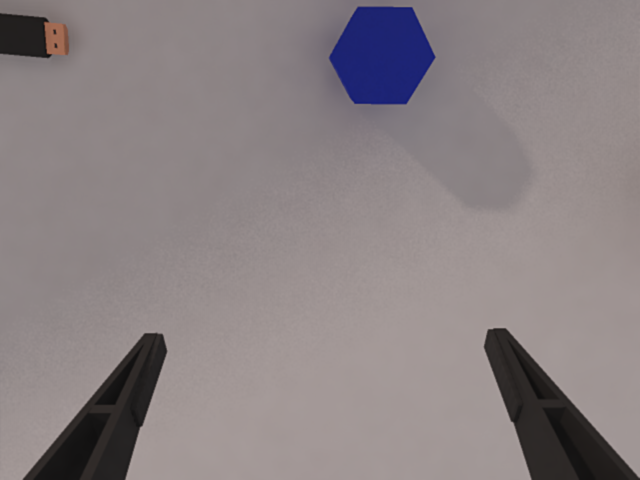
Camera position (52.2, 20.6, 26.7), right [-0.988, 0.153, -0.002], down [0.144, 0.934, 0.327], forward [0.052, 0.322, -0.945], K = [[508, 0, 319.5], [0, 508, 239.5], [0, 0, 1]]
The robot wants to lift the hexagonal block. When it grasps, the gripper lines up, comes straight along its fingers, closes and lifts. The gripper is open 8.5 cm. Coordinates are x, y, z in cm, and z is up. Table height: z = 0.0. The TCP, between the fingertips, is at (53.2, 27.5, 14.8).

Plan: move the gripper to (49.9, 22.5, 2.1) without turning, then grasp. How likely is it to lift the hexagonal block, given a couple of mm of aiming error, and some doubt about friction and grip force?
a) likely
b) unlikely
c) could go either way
c

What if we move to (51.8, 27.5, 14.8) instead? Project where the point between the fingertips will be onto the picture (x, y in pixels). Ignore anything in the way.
(377, 333)

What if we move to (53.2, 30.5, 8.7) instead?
(335, 329)

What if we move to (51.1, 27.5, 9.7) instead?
(382, 260)

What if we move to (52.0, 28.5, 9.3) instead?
(360, 286)

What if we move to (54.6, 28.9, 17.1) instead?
(273, 454)

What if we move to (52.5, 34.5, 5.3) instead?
(359, 365)

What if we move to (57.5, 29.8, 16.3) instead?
(171, 471)

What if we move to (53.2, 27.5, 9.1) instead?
(323, 262)
